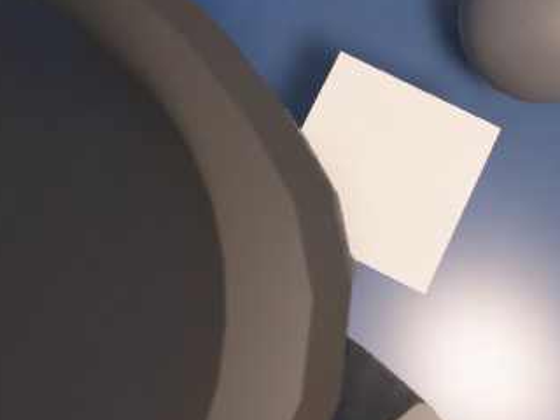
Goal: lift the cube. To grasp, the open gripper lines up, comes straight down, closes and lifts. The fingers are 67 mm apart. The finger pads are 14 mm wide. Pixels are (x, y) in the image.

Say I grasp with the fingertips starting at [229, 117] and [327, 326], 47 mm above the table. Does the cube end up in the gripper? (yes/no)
no
